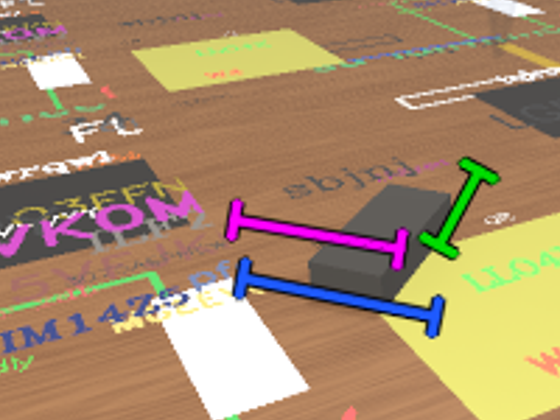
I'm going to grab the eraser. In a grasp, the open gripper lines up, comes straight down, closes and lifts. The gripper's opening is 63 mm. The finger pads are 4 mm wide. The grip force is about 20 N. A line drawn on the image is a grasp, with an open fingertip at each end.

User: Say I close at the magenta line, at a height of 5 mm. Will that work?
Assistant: No.
